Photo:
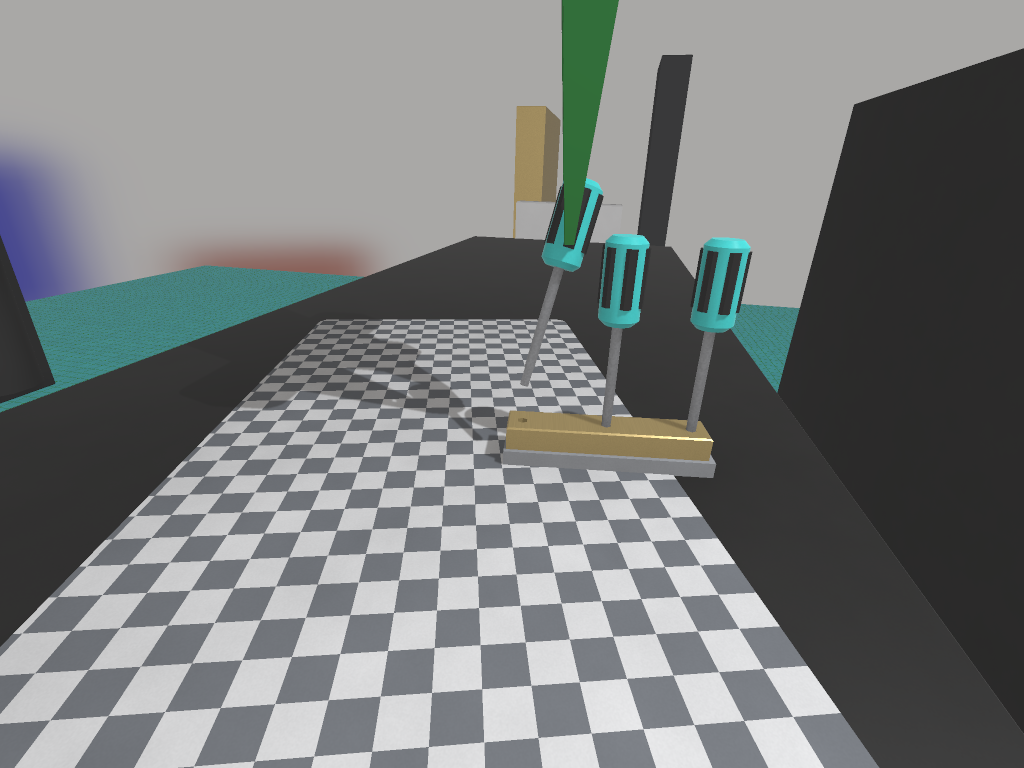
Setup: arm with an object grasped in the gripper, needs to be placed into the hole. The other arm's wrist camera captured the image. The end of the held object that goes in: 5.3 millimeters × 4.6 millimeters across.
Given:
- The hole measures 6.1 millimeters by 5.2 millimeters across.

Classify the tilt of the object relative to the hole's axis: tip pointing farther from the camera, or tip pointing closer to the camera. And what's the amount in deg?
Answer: closer, 11 degrees
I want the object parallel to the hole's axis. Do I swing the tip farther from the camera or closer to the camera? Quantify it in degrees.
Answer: farther, 11 degrees
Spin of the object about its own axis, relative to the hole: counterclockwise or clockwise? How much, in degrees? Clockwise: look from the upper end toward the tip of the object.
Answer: Hard to tell from this view: somewhere between 32 degrees clockwise and 16 degrees counterclockwise. A closer look or another angle would help.
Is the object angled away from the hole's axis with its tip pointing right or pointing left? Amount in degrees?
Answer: left, 14 degrees
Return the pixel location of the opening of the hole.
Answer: (522,420)
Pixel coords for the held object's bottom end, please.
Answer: (524,385)
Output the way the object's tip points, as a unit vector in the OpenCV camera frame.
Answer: [-0.27, 0.94, 0.21]
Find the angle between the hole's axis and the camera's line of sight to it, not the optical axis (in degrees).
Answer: 63 degrees
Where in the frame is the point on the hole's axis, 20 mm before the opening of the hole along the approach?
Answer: (523,387)
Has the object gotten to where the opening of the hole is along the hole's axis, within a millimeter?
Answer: no
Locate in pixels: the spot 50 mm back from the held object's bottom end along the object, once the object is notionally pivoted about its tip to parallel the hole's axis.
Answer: (527,294)
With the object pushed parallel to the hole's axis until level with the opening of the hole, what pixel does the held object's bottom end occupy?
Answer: (522,421)
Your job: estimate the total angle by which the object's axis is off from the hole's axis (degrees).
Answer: 18 degrees
